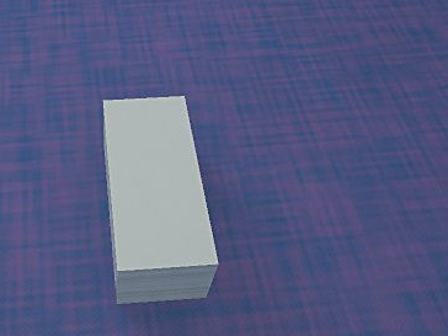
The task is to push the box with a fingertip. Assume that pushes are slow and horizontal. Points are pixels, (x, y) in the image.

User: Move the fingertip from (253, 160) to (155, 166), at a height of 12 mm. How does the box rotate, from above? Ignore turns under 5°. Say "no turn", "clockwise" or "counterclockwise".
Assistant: counterclockwise
